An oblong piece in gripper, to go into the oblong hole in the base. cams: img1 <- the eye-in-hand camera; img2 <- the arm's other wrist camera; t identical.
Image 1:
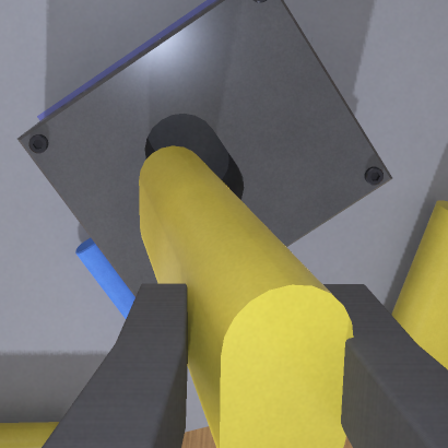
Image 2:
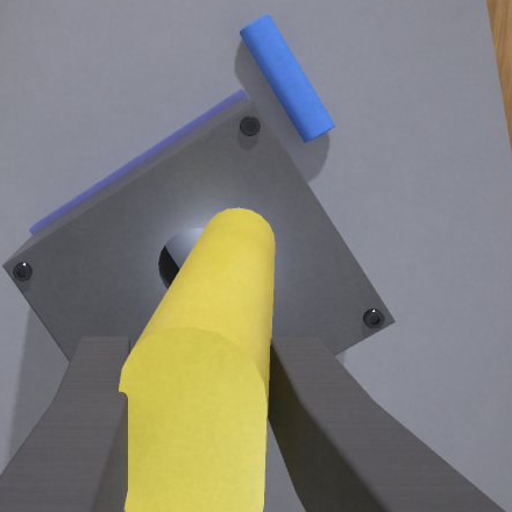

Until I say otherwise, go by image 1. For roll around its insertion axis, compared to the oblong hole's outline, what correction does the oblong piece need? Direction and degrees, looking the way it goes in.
Counterclockwise 34°
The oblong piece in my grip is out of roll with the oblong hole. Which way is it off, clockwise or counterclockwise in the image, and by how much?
Clockwise, by 34°.
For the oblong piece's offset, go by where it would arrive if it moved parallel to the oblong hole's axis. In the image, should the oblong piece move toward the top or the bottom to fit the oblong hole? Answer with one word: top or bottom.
top
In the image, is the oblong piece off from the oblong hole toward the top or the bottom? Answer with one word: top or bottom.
bottom
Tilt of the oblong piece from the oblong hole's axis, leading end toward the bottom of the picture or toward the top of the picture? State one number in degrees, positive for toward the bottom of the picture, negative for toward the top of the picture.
-1
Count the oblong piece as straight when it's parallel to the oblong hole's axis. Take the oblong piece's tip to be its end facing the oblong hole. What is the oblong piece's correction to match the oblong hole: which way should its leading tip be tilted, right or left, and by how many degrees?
Right, 9 degrees
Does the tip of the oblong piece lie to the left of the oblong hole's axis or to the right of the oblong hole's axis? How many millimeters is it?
8 mm left
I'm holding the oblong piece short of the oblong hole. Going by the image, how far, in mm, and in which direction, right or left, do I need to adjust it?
8 mm, right
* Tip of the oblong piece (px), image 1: (172,201)
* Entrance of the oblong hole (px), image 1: (194,168)
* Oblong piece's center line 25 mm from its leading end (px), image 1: (188,227)
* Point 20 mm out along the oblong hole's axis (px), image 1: (199,183)
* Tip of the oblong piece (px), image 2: (237,268)
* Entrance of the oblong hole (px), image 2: (210,285)
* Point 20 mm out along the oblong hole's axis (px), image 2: (212,306)
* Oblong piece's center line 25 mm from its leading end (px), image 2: (231,292)
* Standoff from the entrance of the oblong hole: 9 mm
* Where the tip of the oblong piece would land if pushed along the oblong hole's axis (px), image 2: (235,259)
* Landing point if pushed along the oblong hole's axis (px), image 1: (172,194)
